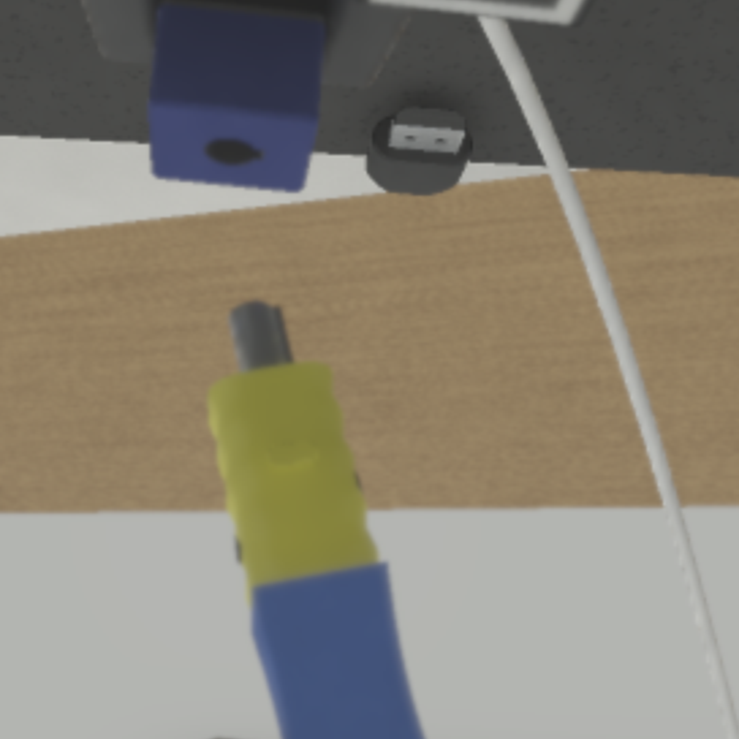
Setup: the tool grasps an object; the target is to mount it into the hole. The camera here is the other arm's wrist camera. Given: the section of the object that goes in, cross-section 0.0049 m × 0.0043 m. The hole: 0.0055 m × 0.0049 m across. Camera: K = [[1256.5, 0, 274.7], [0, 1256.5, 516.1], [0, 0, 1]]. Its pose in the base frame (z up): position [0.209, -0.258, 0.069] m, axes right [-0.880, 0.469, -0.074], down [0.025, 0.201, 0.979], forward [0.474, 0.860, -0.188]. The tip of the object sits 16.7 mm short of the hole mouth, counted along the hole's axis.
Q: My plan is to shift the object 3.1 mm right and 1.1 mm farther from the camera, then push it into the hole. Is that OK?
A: No. That move goes the wrong way. Swing the object's back end 15° left and 11° farther from the camera, pivoting on its tip. Twist it 3° clockwise, as seen from its back end. Move the object 3.1 mm left and 1.1 mm farther from the camera. Then slide it straight in.
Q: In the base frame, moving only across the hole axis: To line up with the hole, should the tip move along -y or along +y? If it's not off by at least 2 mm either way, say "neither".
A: neither
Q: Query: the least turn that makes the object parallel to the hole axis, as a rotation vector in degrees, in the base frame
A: [-1, 18, 1]
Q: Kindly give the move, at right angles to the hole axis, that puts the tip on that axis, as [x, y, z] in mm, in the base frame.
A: [3.2, -0.7, 0.1]
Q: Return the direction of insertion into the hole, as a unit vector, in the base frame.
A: [0.03, 0.04, -1.00]
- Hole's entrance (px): [230, 152]
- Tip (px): [250, 313]
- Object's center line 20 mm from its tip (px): [295, 508]
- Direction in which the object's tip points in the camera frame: [-0.20, -0.90, 0.39]
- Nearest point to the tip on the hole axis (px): [216, 315]
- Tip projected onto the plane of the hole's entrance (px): [263, 149]
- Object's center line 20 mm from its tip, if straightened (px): [233, 525]
